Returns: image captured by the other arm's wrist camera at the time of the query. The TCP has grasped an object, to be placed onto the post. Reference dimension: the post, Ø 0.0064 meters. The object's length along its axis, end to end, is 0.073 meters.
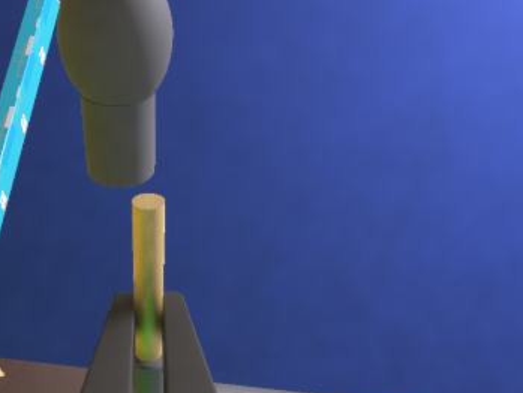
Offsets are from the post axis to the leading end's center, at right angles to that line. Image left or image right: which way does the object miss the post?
Image left

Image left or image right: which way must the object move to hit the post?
Image right

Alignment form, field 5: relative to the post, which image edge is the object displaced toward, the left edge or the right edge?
Left edge

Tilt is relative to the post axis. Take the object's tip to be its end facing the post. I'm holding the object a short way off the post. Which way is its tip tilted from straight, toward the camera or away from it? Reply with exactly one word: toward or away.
away

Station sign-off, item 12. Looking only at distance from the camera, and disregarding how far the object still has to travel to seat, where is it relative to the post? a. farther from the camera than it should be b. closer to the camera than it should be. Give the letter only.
a
